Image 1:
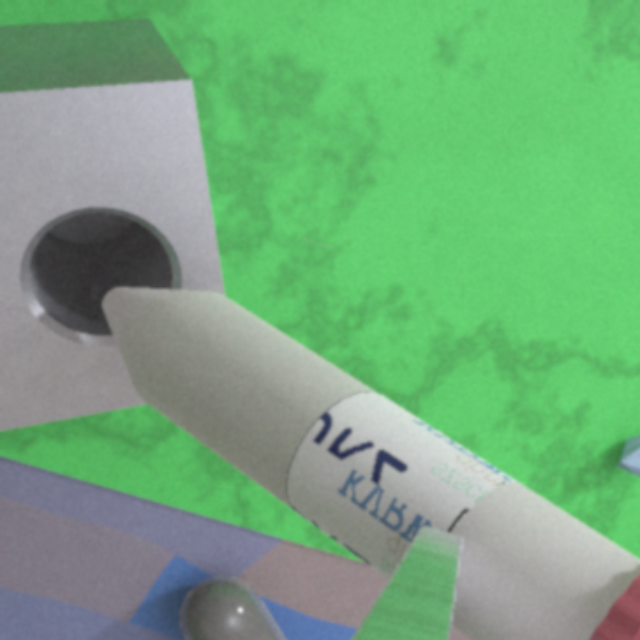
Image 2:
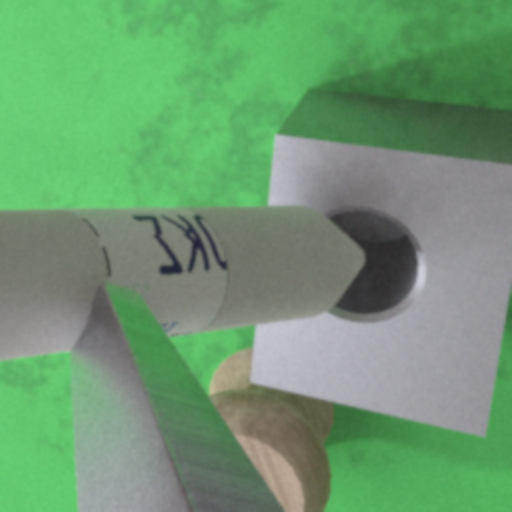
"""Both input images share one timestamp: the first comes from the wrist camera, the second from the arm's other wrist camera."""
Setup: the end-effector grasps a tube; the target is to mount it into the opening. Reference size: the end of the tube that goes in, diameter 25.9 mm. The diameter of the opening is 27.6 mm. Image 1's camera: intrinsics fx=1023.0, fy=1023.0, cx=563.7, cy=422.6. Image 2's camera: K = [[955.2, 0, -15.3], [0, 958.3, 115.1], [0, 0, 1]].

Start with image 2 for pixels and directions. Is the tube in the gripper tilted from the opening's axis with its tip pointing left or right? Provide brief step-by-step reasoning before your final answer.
Tip at [352, 257]
50 mm back along its center line: [226, 266]
If it were straight, that would be at [332, 338]
The difference has a component of 121.1 px left
At about 5.04 px/mm, that's 121.1 / 5.04 = 24.0 mm
Its back end leans asin(24.0 / 50) = 29° that way, so its tip points right
Final answer: right

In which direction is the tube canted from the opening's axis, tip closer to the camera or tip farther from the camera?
farther

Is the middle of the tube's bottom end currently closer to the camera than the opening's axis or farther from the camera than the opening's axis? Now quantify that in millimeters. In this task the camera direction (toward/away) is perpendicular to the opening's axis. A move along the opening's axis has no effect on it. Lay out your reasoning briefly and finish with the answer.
Image 2: tip at [352, 257], opening at [358, 265]
Image 1: tip at [116, 301], opening at [103, 279]
Let g be the gap along the axis, d the offset away from image 2's camera, and s the offset to the right in image 2
s ≈ -1.8 mm
In image 2 it looks -1.6 mm out along the axis: 0.35 g + 0.94 d + 0.01 s = -1.6
In image 1 it looks 4.9 mm out along the axis: 0.37 g - 0.92 d - 0.1 s = 4.9
Solving: g = 4.5 mm, d = -3.3 mm
Final answer: 3.3 mm closer

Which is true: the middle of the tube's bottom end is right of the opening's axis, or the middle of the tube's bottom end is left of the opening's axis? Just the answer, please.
left
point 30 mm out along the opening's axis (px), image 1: [117, 339]
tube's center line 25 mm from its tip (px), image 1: [194, 354]
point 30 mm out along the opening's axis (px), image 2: [348, 310]
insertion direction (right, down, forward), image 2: [0.42, -0.20, 0.88]
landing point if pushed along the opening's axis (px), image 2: [354, 251]
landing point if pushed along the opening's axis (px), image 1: [114, 293]
